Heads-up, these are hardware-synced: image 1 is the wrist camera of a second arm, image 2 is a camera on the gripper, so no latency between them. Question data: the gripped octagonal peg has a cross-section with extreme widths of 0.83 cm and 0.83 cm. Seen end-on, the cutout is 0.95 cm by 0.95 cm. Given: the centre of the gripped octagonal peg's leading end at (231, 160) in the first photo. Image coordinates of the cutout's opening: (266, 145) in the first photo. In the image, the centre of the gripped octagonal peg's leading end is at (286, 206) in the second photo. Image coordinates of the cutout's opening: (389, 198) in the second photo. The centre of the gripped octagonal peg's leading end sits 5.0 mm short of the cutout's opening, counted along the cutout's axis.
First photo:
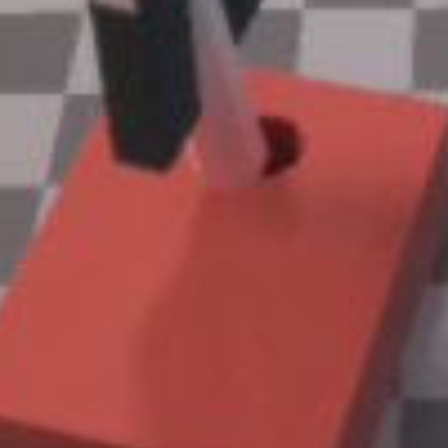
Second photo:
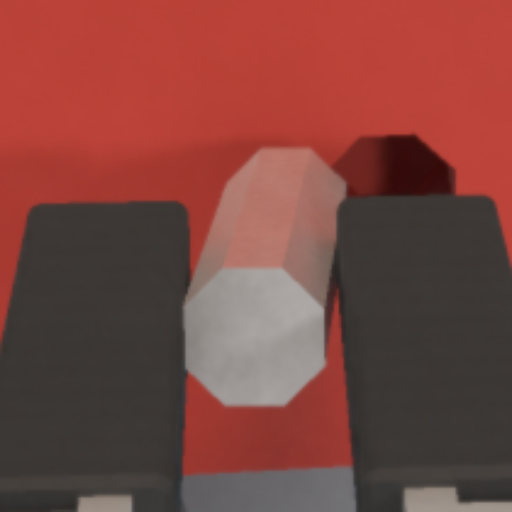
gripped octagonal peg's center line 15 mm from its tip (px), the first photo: (203, 76)
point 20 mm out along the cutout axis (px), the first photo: (251, 30)
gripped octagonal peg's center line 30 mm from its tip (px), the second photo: (255, 327)
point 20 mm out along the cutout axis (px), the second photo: (400, 300)
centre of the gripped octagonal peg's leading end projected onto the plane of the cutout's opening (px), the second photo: (286, 184)
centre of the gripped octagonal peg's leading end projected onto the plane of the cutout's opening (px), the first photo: (235, 188)
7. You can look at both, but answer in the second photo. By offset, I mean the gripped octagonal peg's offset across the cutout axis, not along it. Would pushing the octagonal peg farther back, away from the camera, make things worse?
No
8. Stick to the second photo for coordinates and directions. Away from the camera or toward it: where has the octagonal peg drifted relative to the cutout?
Toward it
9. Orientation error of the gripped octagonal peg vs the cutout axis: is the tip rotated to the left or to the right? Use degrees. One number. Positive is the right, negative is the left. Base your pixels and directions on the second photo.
3
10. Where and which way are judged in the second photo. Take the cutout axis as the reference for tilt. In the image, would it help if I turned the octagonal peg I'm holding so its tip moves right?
No
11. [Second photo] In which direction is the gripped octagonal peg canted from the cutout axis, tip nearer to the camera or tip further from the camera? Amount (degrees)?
further, 6°
